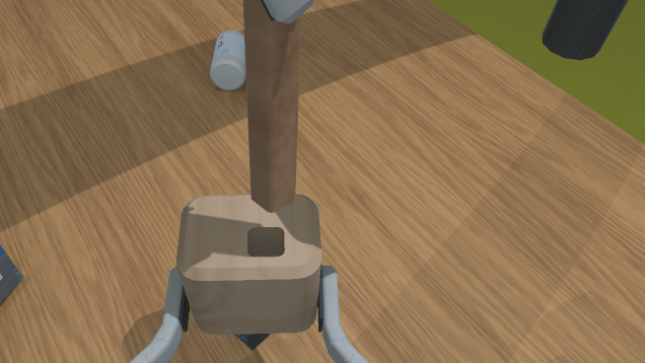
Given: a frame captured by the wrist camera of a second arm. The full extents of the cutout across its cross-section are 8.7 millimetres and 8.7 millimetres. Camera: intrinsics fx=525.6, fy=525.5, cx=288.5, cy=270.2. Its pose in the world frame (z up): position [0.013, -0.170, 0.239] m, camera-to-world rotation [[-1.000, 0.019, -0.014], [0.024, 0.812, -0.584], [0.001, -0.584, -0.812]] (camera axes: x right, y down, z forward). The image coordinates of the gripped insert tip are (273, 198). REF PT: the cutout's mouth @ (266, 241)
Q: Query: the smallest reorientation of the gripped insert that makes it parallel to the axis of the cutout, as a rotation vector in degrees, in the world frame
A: [-12, 1, 0]
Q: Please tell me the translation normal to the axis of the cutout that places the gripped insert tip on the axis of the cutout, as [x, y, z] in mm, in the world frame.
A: [2.0, 2.3, -0.1]
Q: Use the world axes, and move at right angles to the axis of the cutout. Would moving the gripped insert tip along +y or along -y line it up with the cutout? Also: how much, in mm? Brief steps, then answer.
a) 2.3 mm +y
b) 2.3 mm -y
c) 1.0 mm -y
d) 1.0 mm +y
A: Move right ≈ -2.1 mm, along [-1.00, -0.04, 0.00]
Move farther from the camera ≈ -2.2 mm, along [0.04, -1.00, 0.04]
y: -2.1 × -0.04 + -2.2 × -1.0 = 2.3 mm
Answer: a
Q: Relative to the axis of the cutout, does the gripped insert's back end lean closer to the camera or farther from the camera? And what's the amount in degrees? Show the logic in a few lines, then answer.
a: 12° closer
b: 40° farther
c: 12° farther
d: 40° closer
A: Leading end at (273, 198)
30 mm back along its center line: (272, 62)
If it were straight, that would be at (268, 81)
The difference has a component of 21.9 px farther from the camera
At about 3.64 px/mm, that's 21.9 / 3.64 = 6.0 mm
Its back end leans asin(6.0 / 30) = 12° that way, so its leading end points closer to the camera
Answer: c
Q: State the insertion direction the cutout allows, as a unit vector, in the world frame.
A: [0.00, -0.04, -1.00]
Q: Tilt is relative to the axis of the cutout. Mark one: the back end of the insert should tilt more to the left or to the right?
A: left
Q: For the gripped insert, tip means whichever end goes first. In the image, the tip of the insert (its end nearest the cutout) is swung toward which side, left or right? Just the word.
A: left
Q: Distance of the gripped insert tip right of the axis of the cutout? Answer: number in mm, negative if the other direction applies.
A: 2.1
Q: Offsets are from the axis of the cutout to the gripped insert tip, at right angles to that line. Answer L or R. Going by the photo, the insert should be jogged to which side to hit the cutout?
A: L
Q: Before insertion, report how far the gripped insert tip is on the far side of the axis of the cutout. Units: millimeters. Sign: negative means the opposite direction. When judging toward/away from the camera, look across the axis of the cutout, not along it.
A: 2.2
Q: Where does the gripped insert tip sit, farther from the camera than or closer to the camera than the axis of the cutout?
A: farther
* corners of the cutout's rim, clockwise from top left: (247, 227), (284, 226), (284, 256), (247, 257)
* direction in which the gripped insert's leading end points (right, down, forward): [-0.02, 0.71, 0.71]
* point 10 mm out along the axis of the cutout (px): (264, 214)
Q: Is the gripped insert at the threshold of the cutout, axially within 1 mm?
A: no
